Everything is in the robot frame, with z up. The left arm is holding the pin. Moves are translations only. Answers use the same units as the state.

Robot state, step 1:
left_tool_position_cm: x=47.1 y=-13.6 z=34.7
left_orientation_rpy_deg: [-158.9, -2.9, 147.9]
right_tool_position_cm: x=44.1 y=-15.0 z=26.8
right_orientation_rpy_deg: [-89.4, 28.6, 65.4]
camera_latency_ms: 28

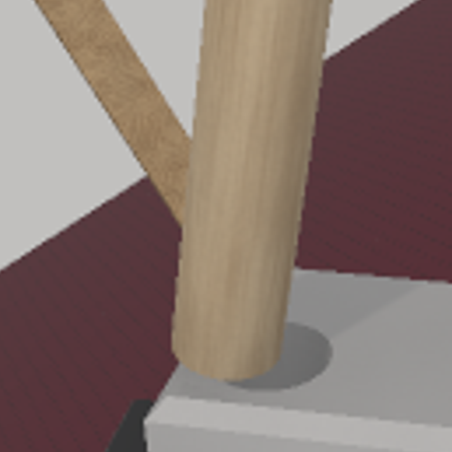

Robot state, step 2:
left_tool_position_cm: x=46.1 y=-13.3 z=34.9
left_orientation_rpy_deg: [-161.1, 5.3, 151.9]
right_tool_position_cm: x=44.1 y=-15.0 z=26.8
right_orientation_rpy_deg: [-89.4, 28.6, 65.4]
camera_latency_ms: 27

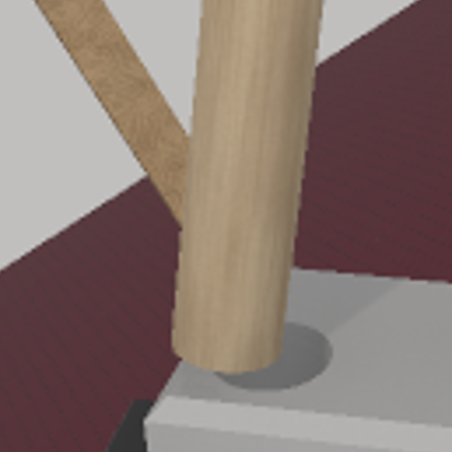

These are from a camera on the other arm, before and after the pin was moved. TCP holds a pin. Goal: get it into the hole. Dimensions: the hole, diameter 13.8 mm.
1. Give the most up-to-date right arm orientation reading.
[-89.4, 28.6, 65.4]
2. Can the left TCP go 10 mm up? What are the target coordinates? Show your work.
Now at x=46.1 y=-13.3 z=34.9
Move by x=0.0 y=0.0 z=1.0
x: 46.1 + 0.0 = 46.1
y: -13.3 + 0.0 = -13.3
z: 34.9 + 1.0 = 35.9
Answer: x=46.1 y=-13.3 z=35.9
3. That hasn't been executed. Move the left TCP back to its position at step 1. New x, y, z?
x=47.1 y=-13.6 z=34.7
